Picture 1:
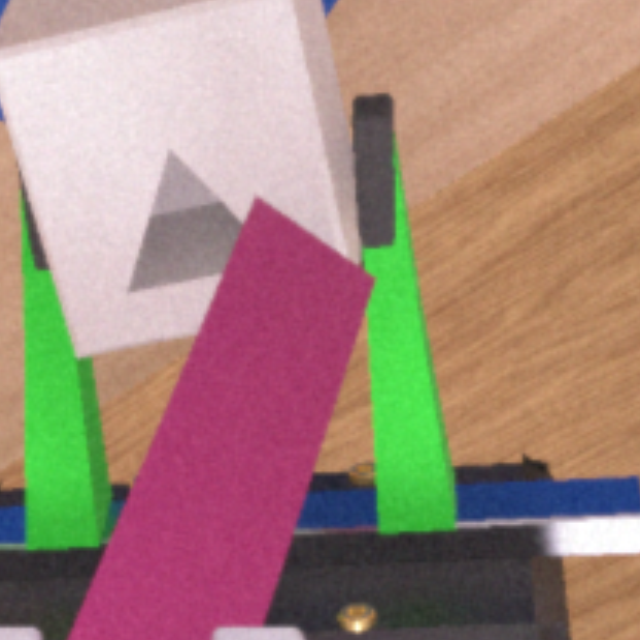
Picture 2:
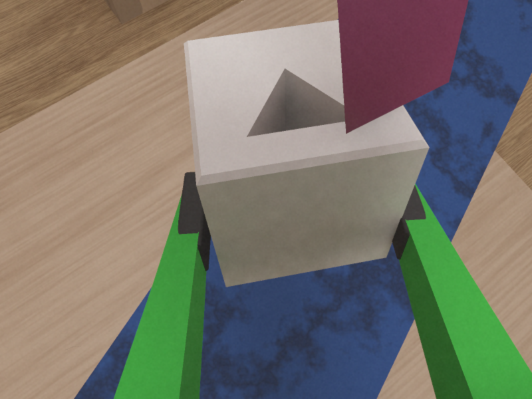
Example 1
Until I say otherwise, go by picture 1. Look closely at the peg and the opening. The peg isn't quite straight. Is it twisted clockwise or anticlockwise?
anticlockwise

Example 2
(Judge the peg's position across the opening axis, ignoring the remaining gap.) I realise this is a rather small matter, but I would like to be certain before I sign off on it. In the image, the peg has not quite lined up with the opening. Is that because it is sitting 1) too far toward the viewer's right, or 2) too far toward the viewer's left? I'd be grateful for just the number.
1

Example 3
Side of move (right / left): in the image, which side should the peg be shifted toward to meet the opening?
Left

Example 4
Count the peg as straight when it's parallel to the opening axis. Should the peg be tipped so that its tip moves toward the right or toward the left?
Its tip should move toward the left.

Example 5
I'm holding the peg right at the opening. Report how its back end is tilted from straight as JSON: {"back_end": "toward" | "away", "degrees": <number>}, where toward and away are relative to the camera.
{"back_end": "away", "degrees": 9}

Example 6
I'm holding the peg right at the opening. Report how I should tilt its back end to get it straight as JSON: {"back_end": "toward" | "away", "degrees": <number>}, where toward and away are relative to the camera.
{"back_end": "toward", "degrees": 9}

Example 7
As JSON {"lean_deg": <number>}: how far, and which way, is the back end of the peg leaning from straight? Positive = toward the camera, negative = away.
{"lean_deg": -9}
